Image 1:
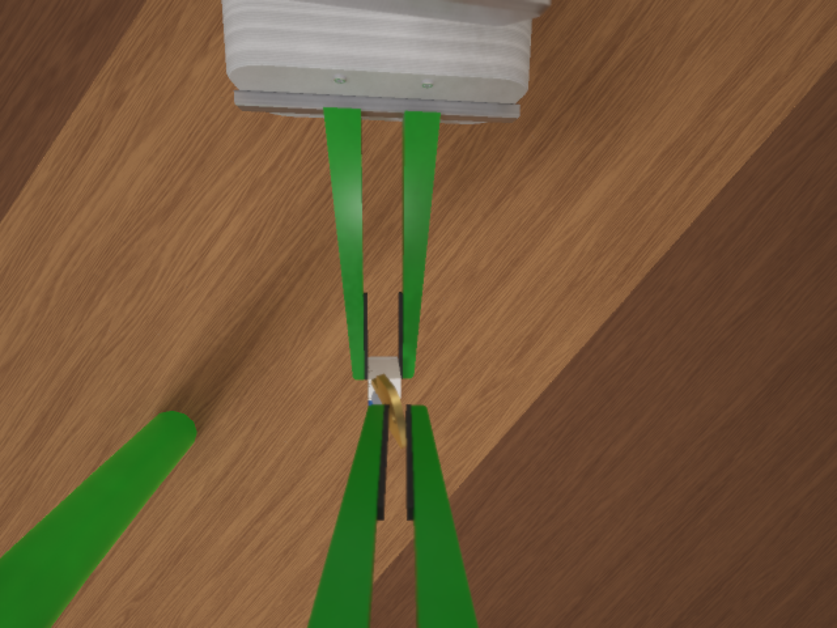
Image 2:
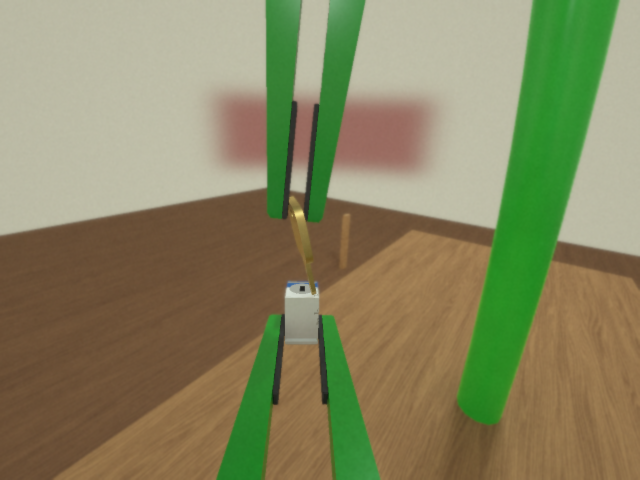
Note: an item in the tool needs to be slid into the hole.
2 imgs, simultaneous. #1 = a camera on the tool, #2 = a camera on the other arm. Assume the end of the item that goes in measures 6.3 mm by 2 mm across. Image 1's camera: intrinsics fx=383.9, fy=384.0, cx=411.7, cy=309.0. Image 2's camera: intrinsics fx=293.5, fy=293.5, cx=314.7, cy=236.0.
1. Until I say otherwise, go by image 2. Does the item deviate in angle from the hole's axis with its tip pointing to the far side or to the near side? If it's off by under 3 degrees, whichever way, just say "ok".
far side

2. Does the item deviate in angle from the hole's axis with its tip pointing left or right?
right

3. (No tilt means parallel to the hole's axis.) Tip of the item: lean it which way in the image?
Left

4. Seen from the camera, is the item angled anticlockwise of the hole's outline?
Yes

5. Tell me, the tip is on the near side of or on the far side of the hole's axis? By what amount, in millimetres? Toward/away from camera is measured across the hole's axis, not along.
near side, 8.6 mm

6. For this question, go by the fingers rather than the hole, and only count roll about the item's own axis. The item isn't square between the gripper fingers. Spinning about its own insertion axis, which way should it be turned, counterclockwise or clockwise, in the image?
clockwise

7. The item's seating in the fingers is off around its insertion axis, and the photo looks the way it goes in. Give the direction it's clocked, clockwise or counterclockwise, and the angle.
counterclockwise, 14°

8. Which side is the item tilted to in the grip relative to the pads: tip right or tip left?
right
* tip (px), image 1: [373, 382]
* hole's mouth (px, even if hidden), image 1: [384, 397]
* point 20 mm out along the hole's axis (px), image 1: [386, 423]
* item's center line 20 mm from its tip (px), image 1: [384, 398]
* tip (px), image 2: [313, 293]
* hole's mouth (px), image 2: [302, 288]
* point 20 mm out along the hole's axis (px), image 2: [303, 247]
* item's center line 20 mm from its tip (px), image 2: [304, 254]
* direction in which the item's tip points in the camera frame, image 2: [0.18, 0.90, 0.40]
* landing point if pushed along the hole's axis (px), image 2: [313, 296]
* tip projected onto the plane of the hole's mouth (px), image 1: [373, 381]

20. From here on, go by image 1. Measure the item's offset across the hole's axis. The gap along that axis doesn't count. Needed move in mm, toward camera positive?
-8.9 mm
